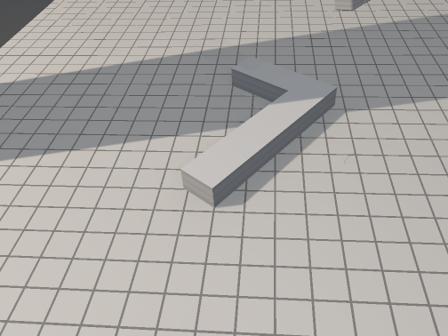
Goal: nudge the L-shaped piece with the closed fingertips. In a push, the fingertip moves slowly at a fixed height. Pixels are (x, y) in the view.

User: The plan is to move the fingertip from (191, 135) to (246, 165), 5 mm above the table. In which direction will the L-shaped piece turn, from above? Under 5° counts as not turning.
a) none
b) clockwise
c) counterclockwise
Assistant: c
